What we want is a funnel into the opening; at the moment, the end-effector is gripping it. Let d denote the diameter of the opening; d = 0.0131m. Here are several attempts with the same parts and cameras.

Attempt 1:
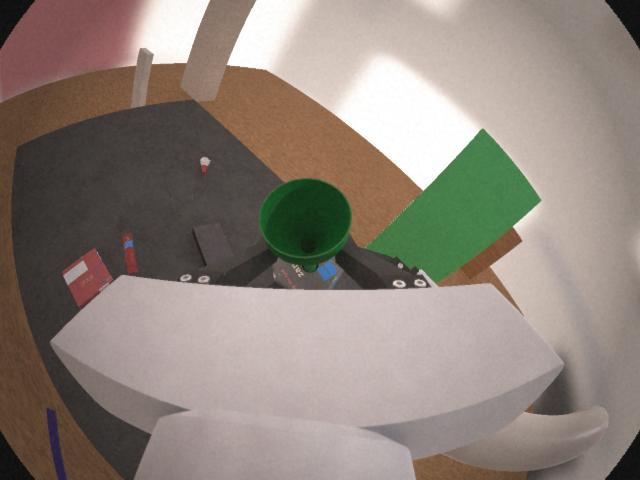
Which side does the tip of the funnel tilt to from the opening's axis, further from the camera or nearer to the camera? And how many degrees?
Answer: 0.0 degrees
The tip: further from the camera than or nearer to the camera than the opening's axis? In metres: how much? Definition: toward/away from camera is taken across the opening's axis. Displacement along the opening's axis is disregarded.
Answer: nearer, 0.001 m

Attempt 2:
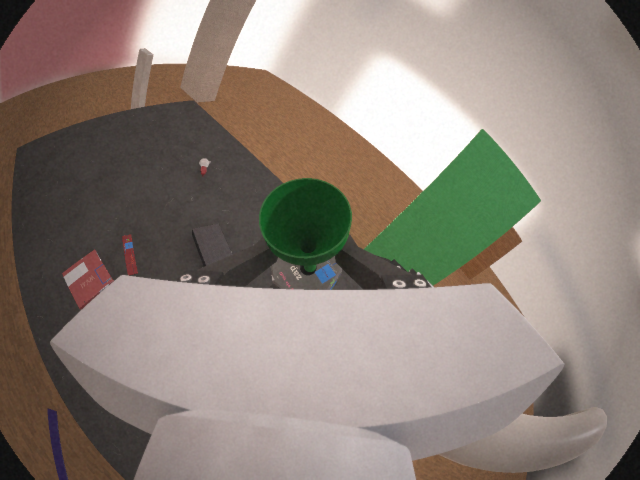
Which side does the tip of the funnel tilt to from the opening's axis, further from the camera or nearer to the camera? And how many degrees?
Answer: 0.0 degrees

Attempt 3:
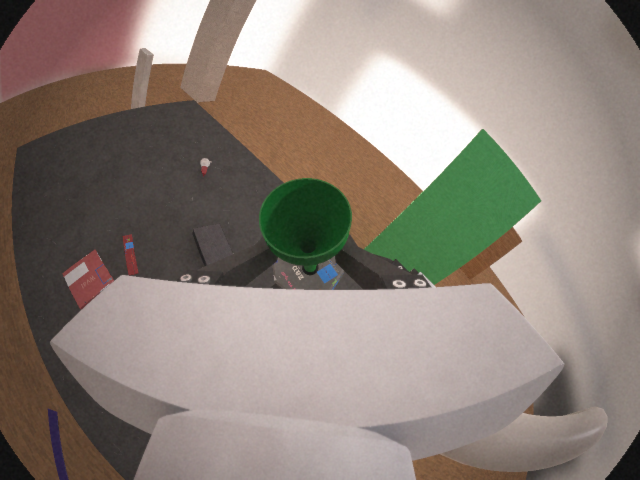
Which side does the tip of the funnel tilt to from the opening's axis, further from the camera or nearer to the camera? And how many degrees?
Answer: 0.0 degrees
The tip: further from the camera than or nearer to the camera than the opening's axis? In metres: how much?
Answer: 0.000 m

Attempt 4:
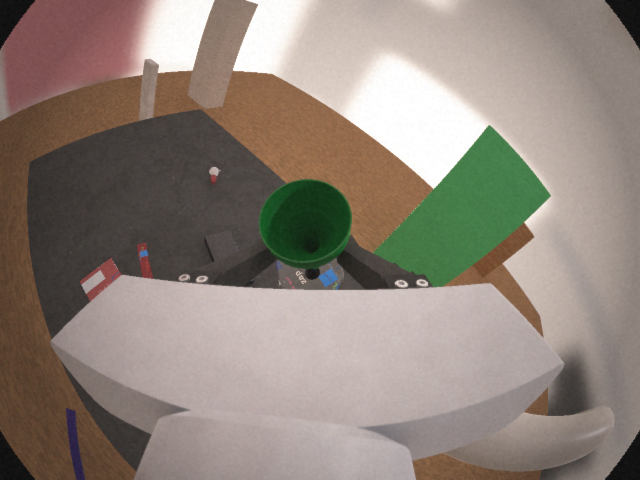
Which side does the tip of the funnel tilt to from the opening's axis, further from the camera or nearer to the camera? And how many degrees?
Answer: further, 3.5 degrees
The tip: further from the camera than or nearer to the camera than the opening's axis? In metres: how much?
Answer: further, 0.001 m

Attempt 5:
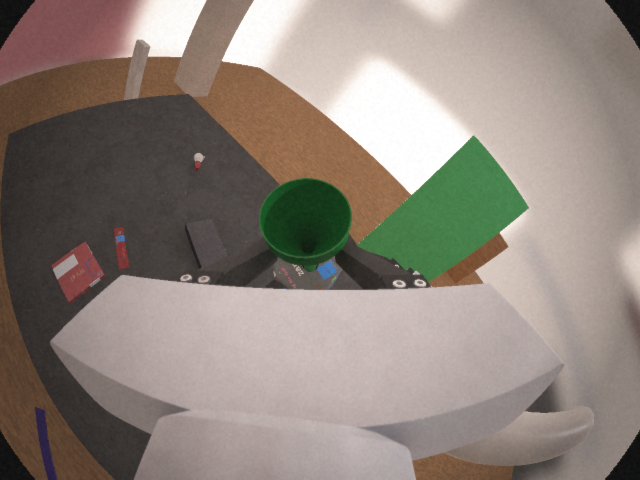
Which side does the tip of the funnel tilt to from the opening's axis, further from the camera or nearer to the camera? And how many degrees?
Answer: further, 0.4 degrees
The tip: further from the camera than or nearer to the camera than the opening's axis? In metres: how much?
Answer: nearer, 0.003 m

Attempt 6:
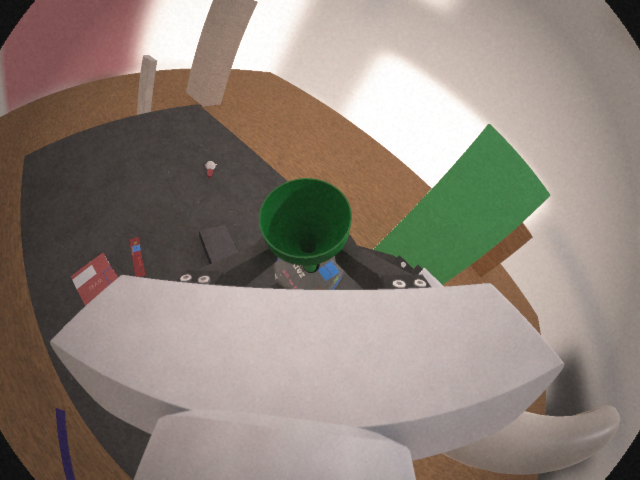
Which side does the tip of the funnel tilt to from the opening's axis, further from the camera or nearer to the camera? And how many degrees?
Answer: further, 0.9 degrees
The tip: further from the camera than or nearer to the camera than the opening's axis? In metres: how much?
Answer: nearer, 0.001 m

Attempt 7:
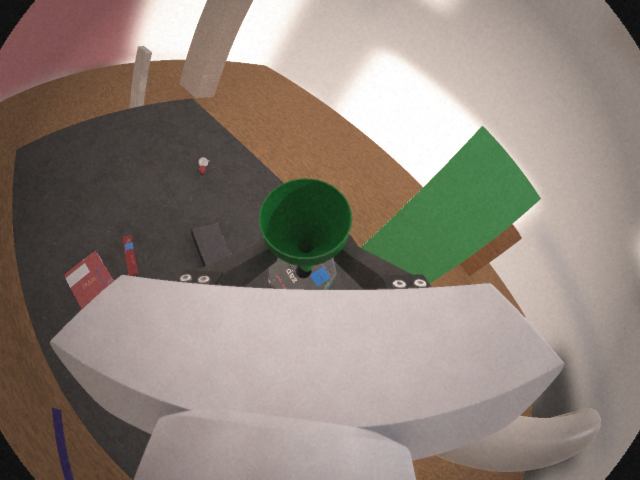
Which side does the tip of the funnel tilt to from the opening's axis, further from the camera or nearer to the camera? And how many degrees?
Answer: nearer, 0.2 degrees
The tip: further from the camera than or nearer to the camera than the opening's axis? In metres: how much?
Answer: further, 0.001 m
